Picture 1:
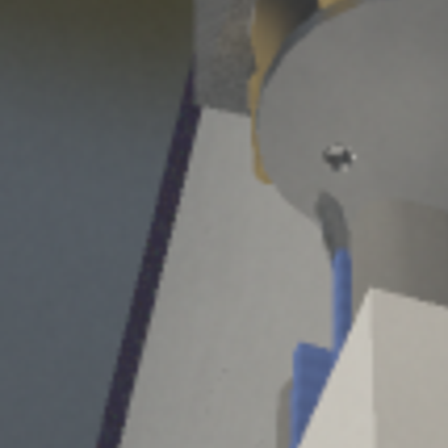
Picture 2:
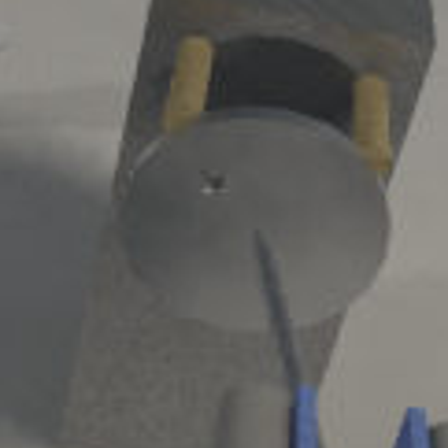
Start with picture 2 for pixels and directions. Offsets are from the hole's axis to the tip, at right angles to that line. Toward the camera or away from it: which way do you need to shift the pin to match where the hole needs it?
Away
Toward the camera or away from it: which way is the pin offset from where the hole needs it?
Toward
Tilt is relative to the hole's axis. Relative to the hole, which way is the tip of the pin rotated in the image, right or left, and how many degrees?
Left, 13 degrees
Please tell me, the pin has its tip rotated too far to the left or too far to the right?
Too far to the left.
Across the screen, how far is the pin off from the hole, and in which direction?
6.2 mm to the right
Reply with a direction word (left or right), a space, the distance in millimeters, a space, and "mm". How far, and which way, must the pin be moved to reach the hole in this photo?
left 6.2 mm
